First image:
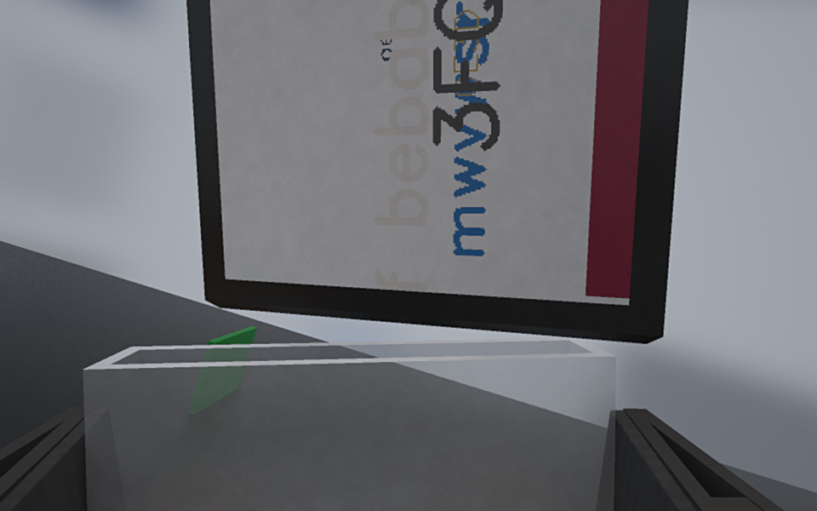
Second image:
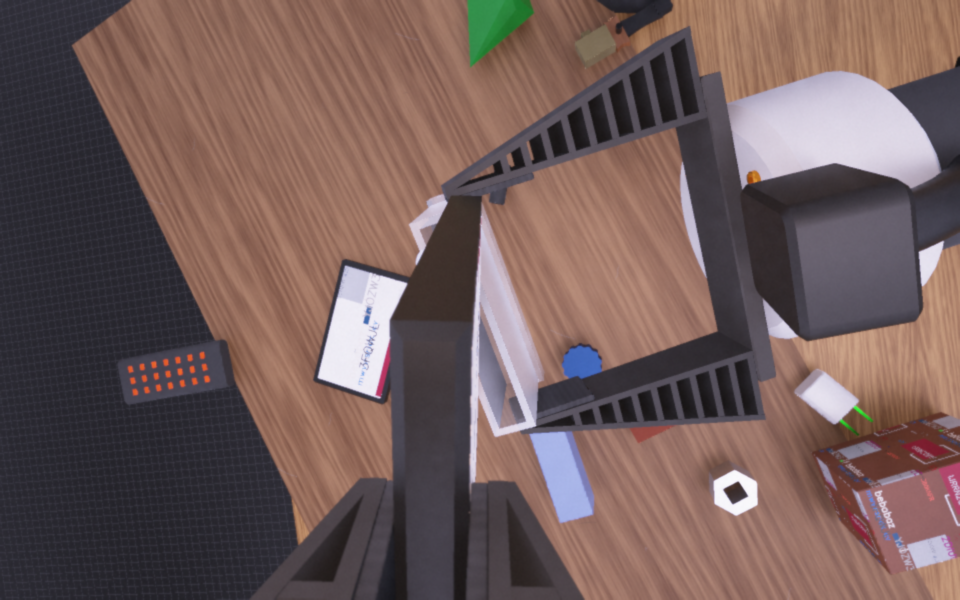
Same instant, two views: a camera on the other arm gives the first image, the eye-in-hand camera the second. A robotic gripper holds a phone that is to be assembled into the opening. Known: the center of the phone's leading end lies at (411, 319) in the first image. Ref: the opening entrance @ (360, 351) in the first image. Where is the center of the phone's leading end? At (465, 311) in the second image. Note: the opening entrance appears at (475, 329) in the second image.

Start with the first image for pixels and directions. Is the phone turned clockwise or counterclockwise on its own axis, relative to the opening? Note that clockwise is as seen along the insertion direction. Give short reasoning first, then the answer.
Across its leading end, its midline runs from (229, 304) to (643, 338)
Matched to the opening, that would run from (192, 324) to (617, 314)
So it's rolled about 21° clockwise
So: Clockwise
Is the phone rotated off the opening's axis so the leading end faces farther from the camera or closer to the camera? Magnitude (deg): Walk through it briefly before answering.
If it were straight, the phone would be seen about 81° from end-on
It's seen about 74° from end-on
Its back end leans 81 - 74 = 7° closer to the camera, so its leading end points farther from the camera
So: Farther, 7 degrees
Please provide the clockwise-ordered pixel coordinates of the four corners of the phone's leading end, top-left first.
(219, 308), (239, 300), (641, 332), (646, 344)
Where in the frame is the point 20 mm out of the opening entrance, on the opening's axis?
(359, 209)
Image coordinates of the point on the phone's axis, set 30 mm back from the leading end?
(411, 99)
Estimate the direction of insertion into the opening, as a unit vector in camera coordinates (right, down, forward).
[0.01, 1.00, 0.04]
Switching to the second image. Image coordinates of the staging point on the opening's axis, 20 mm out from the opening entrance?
(465, 358)
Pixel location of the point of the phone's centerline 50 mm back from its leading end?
(456, 389)
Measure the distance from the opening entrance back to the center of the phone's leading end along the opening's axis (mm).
4.5 mm
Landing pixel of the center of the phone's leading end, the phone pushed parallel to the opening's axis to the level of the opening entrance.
(467, 306)
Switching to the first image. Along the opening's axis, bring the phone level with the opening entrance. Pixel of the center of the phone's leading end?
(412, 350)
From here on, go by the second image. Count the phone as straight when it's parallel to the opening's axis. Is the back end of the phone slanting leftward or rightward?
It slants rightward.
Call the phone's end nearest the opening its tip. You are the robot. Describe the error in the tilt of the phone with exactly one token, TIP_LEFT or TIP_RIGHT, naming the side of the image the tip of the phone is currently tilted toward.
TIP_LEFT
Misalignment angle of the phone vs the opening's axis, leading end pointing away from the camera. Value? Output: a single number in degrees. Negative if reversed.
+4
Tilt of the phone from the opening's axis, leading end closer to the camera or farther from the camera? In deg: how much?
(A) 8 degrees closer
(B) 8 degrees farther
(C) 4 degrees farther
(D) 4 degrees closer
C
